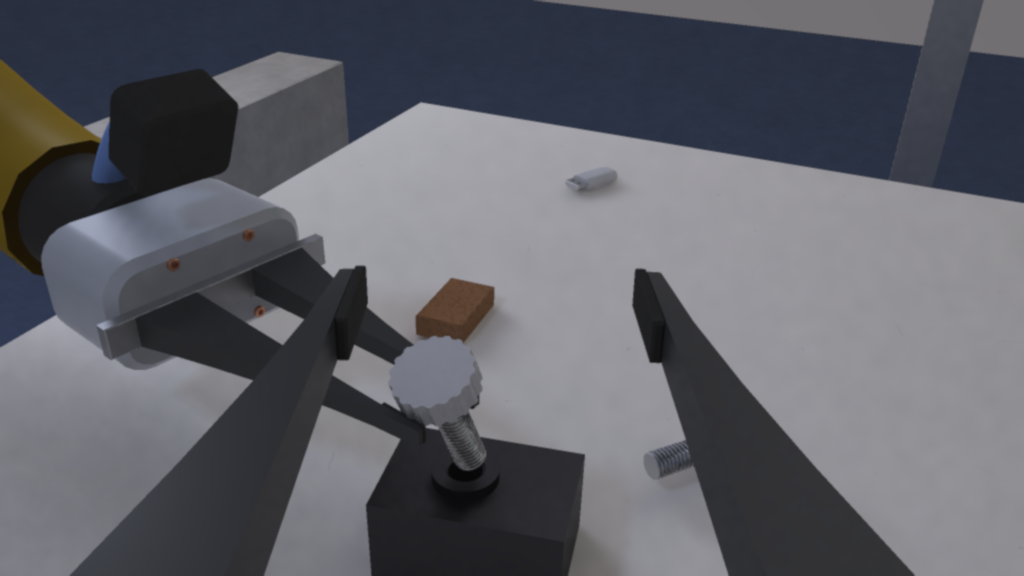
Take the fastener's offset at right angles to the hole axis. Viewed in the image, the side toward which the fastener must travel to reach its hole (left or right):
Left
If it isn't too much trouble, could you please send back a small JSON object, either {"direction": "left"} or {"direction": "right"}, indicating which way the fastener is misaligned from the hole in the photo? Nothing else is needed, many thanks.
{"direction": "right"}
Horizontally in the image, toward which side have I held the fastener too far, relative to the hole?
The right.
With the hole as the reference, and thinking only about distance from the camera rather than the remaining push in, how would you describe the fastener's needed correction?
Further from the camera
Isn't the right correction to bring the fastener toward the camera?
No
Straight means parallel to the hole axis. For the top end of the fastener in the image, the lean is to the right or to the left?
left
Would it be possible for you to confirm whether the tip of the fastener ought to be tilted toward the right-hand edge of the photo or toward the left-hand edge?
It ought to be tilted toward the left-hand edge.
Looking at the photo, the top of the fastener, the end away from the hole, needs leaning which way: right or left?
right
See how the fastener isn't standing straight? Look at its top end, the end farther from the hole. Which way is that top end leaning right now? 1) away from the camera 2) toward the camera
2
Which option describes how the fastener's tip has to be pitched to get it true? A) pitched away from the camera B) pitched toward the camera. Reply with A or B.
B
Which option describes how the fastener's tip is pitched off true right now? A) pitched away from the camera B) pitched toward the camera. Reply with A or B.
A
